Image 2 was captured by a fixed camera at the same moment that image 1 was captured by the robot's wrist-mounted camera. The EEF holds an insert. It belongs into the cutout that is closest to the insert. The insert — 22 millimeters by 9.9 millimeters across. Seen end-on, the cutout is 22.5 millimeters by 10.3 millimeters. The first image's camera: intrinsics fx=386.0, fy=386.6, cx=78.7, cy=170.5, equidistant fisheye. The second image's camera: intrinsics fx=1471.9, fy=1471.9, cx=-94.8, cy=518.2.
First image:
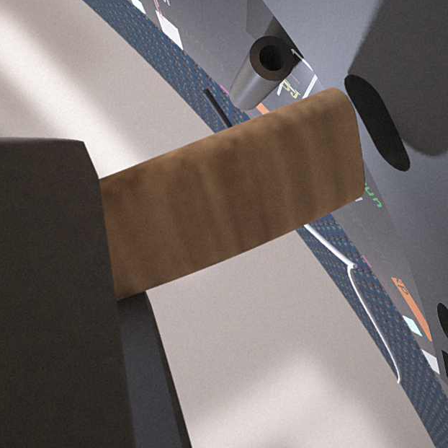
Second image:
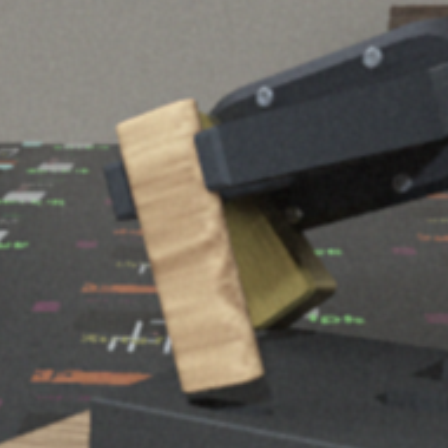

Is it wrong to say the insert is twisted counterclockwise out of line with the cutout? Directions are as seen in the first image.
Yes

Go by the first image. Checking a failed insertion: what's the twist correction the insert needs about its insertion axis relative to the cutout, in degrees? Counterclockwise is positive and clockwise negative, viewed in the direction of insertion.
4°

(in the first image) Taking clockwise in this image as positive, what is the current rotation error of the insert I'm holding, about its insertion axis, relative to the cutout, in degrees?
+4°

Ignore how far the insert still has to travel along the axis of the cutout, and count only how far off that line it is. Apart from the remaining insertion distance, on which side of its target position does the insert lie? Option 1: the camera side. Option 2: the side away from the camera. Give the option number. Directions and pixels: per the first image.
2

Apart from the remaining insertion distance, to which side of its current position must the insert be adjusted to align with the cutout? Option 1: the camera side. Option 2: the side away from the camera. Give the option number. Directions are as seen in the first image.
1

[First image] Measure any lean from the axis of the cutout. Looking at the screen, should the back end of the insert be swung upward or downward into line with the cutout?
downward

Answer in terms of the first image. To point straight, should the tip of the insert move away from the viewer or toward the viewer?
toward

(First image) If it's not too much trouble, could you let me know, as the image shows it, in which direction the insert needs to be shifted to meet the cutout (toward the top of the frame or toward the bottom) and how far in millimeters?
Toward the bottom of the frame, 1.9 mm
